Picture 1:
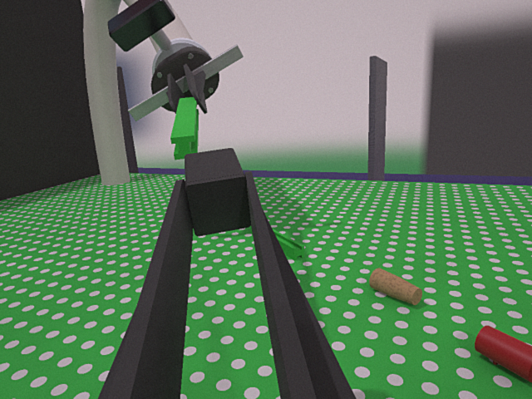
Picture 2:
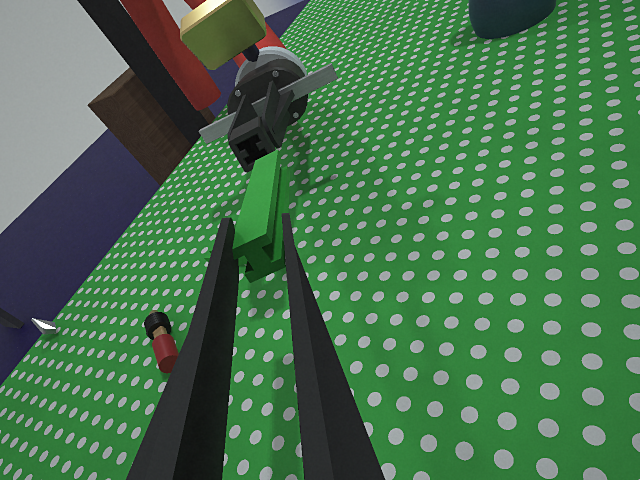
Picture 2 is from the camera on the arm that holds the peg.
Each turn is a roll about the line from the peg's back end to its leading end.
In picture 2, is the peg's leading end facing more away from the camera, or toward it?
away
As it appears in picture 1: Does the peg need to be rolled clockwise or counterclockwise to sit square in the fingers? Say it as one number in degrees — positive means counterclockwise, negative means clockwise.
24
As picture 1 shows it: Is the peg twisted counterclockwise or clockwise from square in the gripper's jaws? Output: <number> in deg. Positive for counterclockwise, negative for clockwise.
-24
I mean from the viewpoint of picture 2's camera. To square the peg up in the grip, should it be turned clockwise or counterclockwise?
clockwise
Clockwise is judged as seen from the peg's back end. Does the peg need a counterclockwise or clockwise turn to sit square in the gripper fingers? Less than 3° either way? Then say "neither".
clockwise
